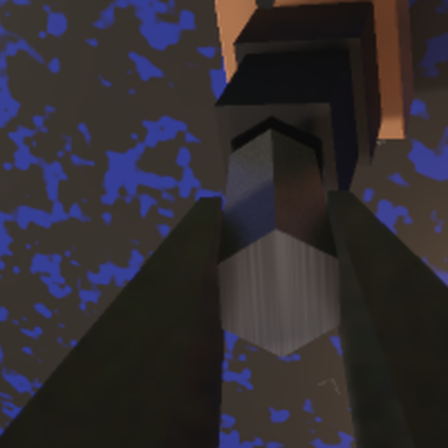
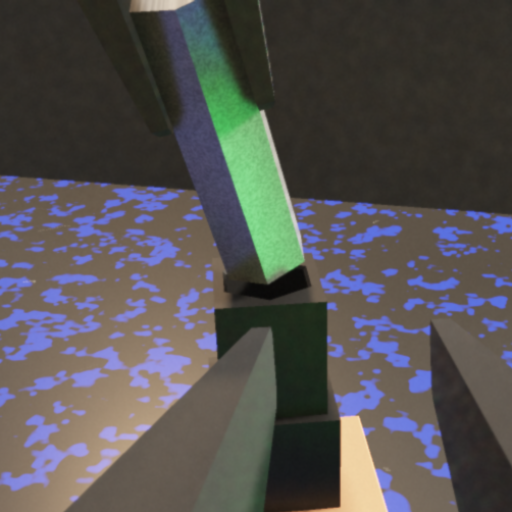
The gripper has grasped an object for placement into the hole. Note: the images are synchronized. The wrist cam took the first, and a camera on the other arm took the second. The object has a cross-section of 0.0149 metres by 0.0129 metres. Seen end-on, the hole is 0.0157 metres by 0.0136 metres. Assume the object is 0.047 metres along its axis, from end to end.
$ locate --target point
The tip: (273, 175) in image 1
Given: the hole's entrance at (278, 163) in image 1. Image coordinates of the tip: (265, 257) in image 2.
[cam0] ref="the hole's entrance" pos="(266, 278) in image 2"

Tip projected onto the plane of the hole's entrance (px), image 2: (266, 278)
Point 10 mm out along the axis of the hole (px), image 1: (265, 195)
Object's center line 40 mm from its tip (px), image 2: (191, 35)
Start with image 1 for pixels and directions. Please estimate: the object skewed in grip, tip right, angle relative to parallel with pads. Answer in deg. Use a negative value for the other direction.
0
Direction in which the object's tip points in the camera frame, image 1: [0.05, -0.26, 0.96]
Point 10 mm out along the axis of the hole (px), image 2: (264, 223)
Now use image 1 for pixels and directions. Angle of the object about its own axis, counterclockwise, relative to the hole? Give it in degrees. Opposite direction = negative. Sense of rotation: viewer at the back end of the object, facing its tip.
-3
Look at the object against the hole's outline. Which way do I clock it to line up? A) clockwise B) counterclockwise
B
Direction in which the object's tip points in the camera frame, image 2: [0.23, 0.75, 0.62]
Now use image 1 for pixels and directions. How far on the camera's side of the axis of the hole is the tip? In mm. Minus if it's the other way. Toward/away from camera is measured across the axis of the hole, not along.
0
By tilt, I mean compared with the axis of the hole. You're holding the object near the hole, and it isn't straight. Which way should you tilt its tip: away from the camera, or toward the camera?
toward
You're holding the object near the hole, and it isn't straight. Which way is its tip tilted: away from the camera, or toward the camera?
away
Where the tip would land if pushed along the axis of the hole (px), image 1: (278, 163)
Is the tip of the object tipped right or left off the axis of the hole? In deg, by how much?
Left, 7°
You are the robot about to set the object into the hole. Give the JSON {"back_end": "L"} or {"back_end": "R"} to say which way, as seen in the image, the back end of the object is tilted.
{"back_end": "R"}
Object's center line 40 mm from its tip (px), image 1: (278, 271)
